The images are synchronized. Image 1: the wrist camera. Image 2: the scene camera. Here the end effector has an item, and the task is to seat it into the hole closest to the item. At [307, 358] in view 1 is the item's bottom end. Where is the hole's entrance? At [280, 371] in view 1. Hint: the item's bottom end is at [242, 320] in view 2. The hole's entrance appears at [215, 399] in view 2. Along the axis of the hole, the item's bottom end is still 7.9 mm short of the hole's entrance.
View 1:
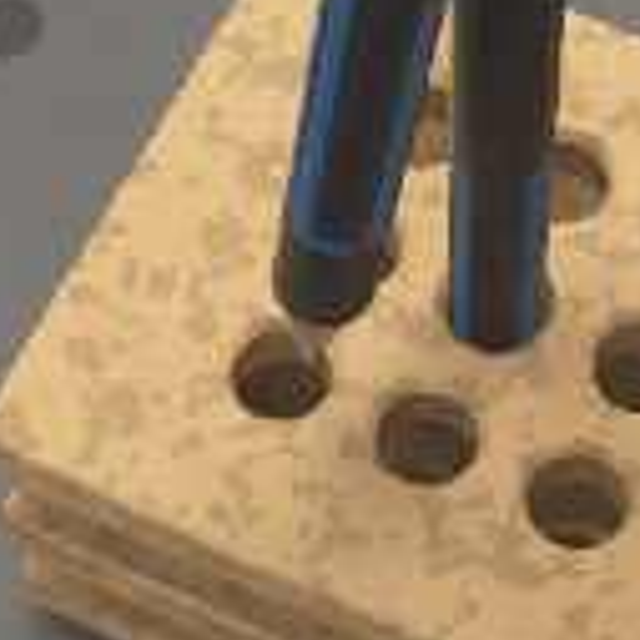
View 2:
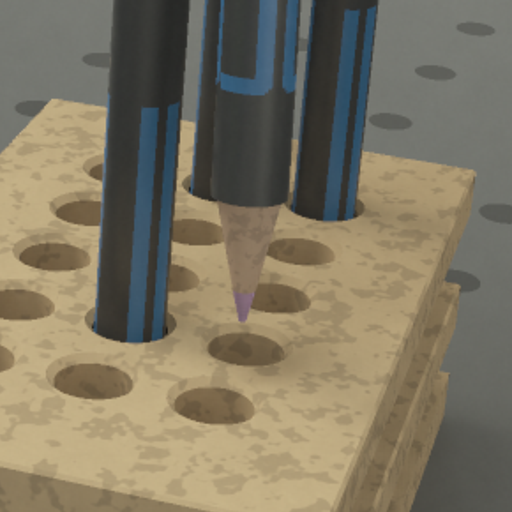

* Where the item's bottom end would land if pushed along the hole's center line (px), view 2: [236, 387]
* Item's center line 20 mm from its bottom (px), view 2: [253, 133]
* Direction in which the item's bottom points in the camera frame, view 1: [-0.16, 0.58, 0.80]
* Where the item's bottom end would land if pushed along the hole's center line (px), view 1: [310, 401]
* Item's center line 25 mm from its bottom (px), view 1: [339, 205]
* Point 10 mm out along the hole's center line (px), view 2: [222, 313]
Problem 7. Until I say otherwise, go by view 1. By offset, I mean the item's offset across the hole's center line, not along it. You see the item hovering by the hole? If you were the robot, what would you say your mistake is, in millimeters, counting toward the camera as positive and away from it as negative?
+3 mm
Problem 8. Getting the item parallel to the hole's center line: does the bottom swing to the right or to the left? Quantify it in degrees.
Right, 7 degrees
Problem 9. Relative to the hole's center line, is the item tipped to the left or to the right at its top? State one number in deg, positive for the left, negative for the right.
-7
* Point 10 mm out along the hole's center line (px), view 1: [274, 315]
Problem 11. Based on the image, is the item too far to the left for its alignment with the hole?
No
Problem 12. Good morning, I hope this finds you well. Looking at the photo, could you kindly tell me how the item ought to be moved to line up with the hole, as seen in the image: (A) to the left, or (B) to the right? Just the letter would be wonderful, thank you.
A
